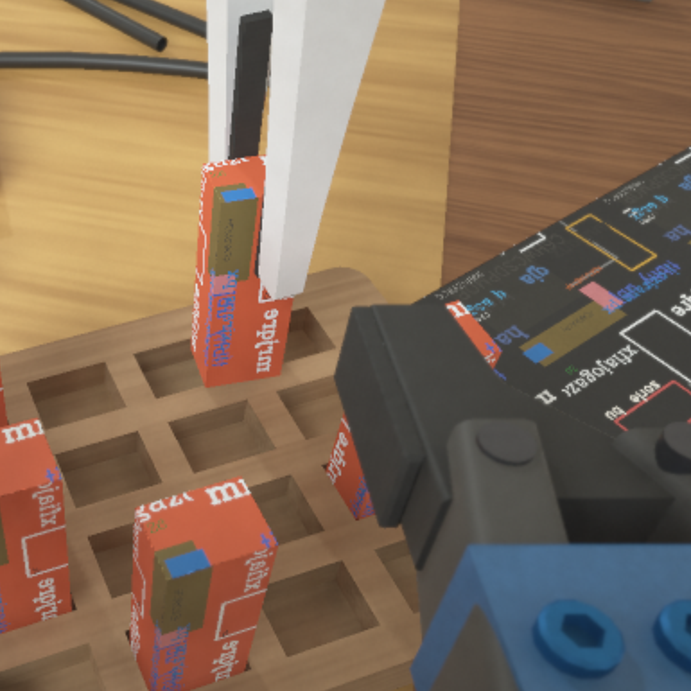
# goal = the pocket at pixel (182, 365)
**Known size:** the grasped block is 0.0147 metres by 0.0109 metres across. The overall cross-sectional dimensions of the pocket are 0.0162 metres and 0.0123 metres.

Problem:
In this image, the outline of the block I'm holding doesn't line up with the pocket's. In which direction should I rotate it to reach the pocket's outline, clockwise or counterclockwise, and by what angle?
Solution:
Counterclockwise, 8°.
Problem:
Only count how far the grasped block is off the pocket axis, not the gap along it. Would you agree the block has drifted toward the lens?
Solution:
No
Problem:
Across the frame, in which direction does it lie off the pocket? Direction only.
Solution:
right
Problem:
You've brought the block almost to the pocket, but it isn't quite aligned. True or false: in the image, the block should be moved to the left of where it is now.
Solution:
True
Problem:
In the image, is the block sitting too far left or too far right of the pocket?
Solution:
Right
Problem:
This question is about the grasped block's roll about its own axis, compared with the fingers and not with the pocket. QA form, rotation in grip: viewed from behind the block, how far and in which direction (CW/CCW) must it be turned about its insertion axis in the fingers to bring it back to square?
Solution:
6° CCW
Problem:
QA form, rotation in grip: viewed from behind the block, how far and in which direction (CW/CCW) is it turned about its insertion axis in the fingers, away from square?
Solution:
6° CW
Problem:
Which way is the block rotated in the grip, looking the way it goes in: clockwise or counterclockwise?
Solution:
clockwise
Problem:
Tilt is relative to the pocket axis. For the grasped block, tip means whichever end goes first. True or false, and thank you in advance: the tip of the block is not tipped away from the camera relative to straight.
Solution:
True
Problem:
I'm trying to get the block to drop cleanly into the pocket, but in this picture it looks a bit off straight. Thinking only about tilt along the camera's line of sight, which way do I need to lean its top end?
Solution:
Toward the camera
